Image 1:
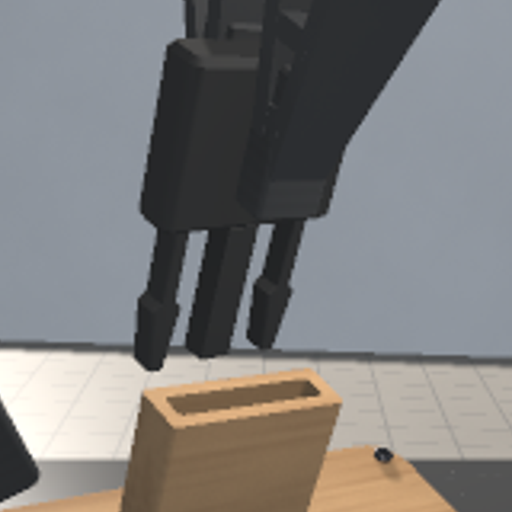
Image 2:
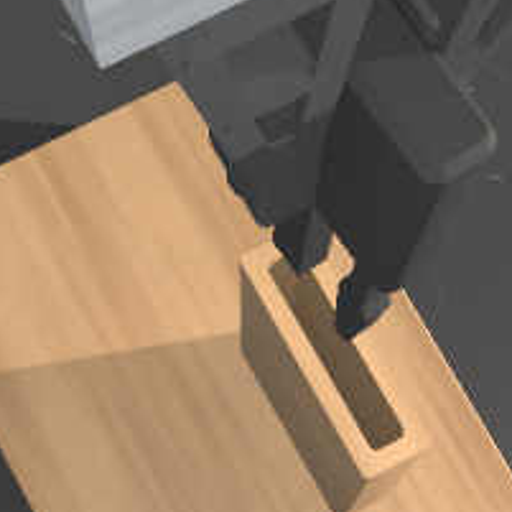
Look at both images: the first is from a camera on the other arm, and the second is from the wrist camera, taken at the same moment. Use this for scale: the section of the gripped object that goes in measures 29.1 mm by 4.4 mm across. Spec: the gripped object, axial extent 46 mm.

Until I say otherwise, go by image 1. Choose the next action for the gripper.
Twist the gripped object 6.6 degrees clockwise, as seen from its tail end. Shift the gripped object 8.2 mm to the right and 7.1 mm away from the viewer. Then slide it straight in.

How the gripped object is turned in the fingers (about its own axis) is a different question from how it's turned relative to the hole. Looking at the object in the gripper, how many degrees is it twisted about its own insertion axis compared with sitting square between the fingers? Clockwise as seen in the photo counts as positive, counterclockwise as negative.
-6.6°

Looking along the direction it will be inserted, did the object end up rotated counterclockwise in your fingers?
Yes
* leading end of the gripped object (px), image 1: (205, 352)
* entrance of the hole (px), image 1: (246, 396)
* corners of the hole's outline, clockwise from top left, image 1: (163, 397), (307, 378), (323, 395), (179, 416)
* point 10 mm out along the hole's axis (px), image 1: (259, 344)
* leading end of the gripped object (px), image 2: (299, 252)
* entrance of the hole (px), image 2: (335, 349)
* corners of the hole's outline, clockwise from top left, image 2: (264, 265), (298, 247), (407, 434), (373, 453)
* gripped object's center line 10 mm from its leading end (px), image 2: (305, 215)
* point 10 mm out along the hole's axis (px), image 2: (342, 322)
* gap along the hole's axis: 9.7 mm
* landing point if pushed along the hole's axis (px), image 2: (295, 282)
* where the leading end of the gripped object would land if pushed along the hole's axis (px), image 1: (193, 404)
